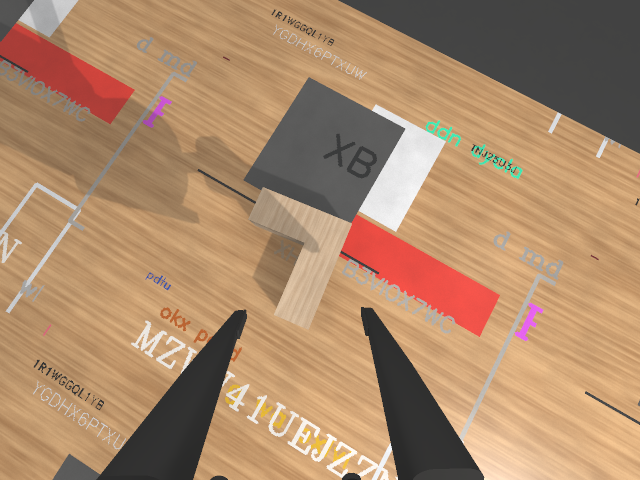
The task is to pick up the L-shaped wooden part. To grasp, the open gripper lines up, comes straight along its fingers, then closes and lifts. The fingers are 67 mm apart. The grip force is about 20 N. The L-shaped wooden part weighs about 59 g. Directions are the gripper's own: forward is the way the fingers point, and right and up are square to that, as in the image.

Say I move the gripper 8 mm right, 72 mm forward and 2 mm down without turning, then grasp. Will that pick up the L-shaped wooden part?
Yes

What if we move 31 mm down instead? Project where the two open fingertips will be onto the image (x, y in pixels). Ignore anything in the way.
(252, 354) and (359, 351)

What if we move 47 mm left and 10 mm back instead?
(158, 325) and (278, 323)
